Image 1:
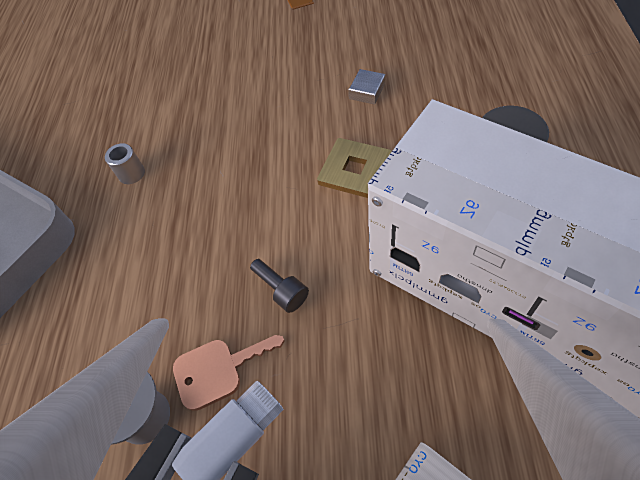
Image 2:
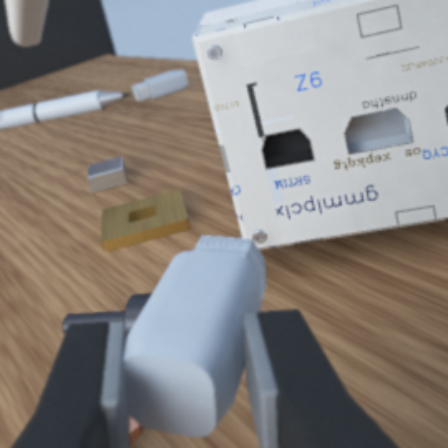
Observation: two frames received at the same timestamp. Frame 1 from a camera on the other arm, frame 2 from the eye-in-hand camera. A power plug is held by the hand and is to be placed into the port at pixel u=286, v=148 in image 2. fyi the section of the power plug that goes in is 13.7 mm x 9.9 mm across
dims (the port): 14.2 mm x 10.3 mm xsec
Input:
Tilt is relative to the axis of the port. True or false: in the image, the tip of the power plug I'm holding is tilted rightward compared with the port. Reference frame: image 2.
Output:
True
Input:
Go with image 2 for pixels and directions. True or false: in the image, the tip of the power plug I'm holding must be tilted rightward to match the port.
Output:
False
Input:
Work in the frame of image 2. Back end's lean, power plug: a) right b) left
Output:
b
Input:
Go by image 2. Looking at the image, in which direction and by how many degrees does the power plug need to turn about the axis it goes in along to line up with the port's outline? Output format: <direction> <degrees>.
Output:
counterclockwise 10
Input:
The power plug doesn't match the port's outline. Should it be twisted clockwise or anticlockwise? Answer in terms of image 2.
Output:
anticlockwise
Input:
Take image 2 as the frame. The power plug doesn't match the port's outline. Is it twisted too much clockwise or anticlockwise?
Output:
clockwise
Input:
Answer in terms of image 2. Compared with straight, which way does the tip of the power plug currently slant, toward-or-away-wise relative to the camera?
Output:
Toward the camera
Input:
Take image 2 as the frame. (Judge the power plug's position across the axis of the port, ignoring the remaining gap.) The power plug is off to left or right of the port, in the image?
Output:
Left
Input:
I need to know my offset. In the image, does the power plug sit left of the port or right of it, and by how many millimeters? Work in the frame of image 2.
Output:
Left of it, 13.2 mm
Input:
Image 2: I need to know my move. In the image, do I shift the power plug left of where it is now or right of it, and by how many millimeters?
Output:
Right of it, 13.2 mm
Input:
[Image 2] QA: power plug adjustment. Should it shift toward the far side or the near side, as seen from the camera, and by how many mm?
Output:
Far side, 4.4 mm
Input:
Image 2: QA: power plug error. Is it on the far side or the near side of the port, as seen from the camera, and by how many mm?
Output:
Near side, 4.4 mm
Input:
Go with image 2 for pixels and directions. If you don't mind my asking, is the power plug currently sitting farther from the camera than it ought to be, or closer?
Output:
closer
